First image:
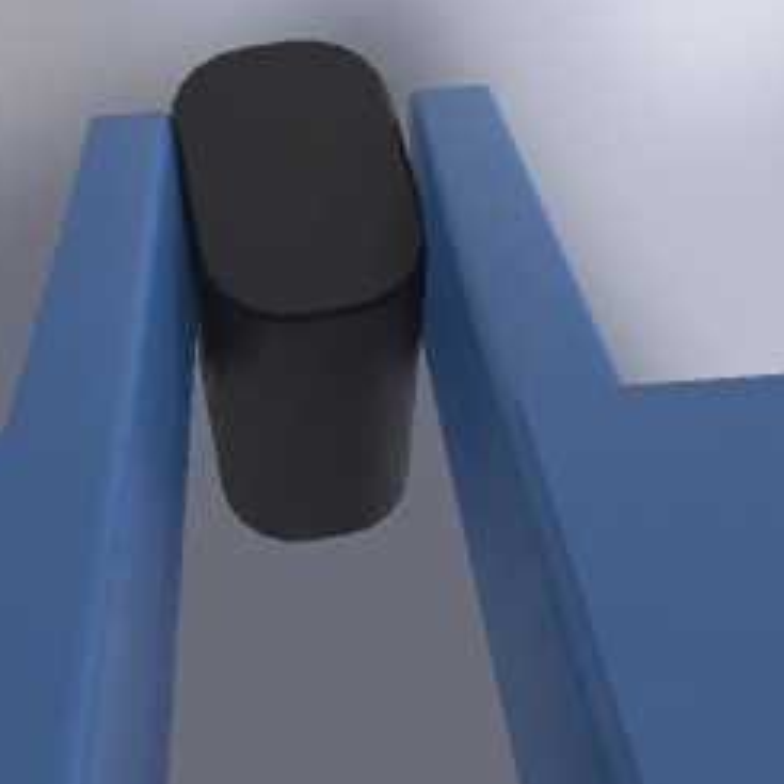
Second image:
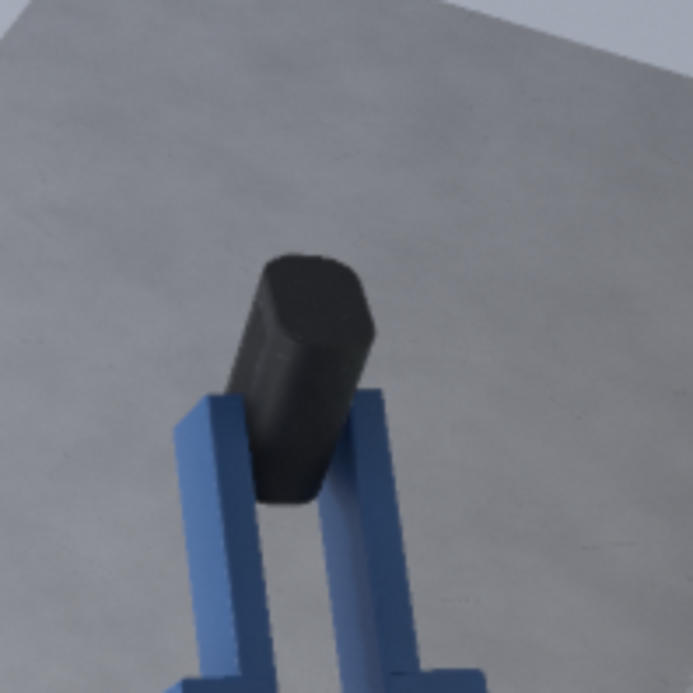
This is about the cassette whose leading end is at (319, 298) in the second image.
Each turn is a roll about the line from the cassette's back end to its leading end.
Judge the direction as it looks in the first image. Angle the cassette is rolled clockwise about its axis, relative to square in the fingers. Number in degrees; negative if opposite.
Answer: -7
